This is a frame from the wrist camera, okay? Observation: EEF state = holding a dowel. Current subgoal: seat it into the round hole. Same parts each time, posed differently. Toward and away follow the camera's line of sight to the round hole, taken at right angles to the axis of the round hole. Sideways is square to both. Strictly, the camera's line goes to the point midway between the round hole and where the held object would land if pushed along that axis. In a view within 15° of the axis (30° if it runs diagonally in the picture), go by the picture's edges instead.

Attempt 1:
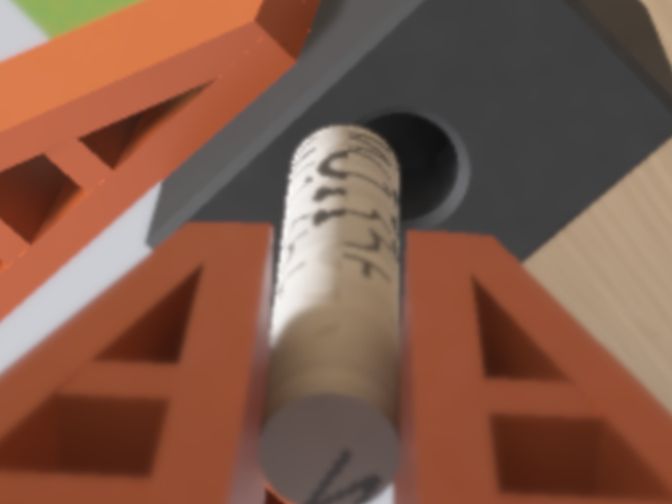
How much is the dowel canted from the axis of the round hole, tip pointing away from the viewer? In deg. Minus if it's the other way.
-1
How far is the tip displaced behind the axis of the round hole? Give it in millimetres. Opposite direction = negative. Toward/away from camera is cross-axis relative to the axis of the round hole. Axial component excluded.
-2.5
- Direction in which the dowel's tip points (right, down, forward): [0.02, -0.47, 0.88]
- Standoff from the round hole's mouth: 7.0 mm

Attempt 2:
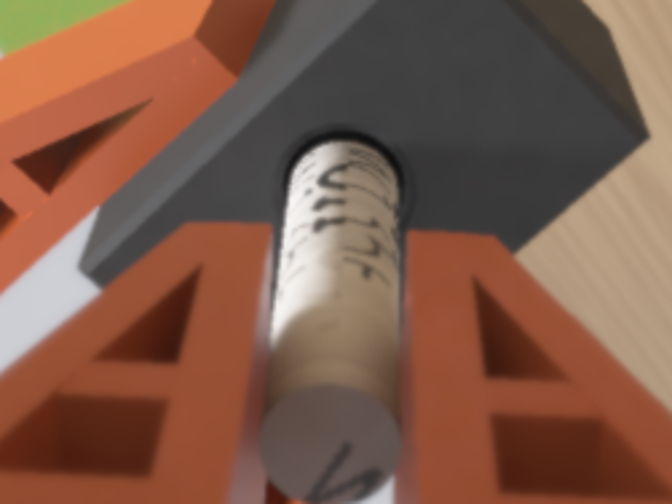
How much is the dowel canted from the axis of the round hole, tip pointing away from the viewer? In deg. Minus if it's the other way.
0
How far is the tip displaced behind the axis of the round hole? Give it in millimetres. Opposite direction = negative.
0.0
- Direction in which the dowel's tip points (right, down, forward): [0.01, -0.43, 0.90]
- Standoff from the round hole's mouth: 0.2 mm

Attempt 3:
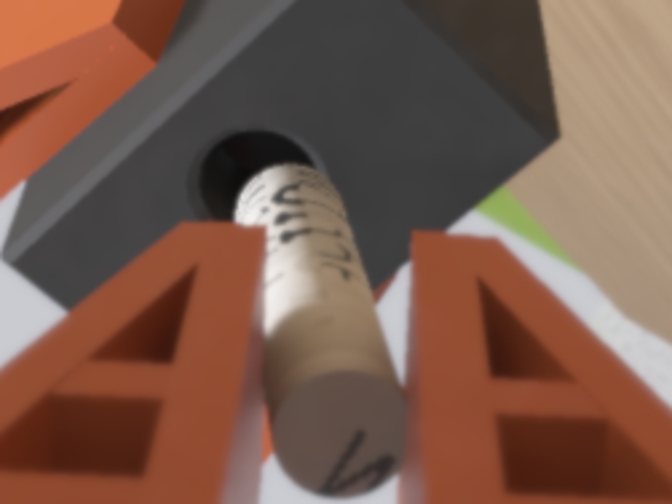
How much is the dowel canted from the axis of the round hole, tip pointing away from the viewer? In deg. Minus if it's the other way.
12
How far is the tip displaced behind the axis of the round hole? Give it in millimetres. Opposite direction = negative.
0.6
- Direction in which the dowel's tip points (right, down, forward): [-0.11, -0.37, 0.92]
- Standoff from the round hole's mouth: 2.1 mm

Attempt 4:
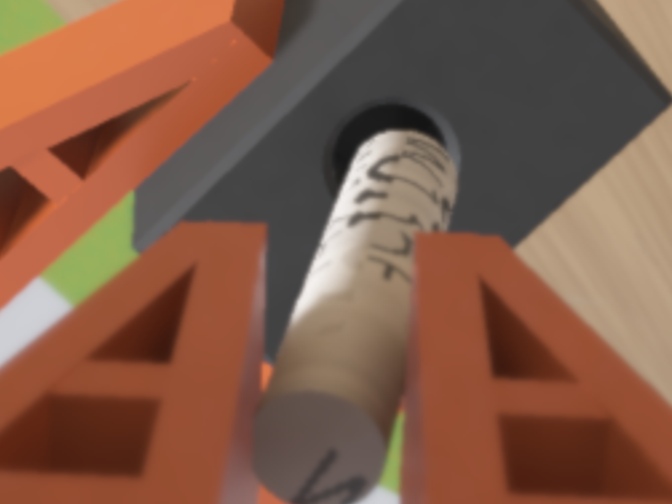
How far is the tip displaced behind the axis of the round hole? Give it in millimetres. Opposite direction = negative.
-1.4
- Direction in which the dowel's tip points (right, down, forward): [0.15, -0.46, 0.88]
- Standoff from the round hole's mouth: 7.4 mm

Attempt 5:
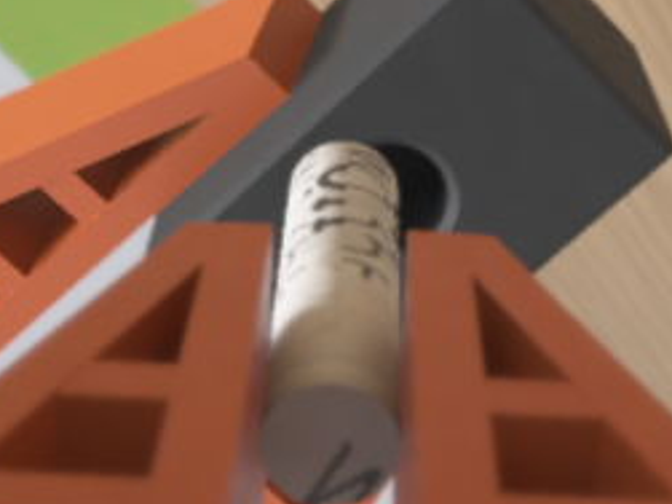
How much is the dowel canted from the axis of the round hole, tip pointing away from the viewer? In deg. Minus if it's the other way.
0
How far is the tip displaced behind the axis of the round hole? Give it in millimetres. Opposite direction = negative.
-3.8
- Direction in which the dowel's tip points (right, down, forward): [0.01, -0.43, 0.90]
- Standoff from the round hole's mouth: 8.1 mm

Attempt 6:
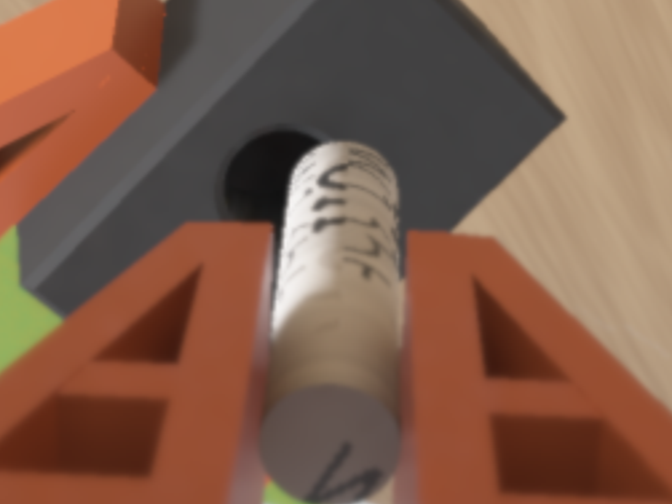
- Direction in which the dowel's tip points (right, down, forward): [0.01, -0.43, 0.90]
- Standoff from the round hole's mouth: 4.8 mm

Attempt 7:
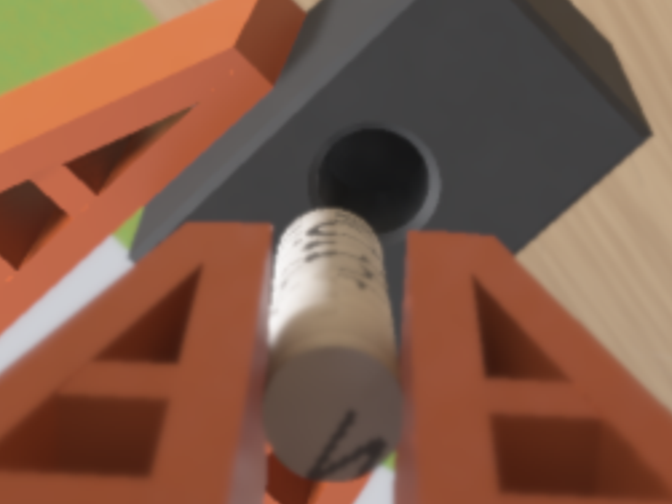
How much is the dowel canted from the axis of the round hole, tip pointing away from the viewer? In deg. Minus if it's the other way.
9
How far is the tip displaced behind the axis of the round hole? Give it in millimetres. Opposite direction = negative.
1.6
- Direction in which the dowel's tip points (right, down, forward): [-0.02, -0.25, 0.97]
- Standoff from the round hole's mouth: 12.1 mm

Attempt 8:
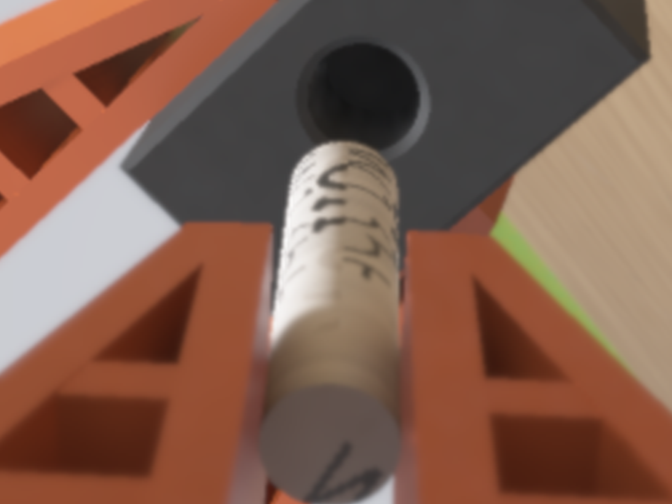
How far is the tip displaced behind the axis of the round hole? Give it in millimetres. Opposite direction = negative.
2.6
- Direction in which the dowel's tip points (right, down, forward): [0.01, -0.43, 0.90]
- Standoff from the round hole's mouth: 12.2 mm
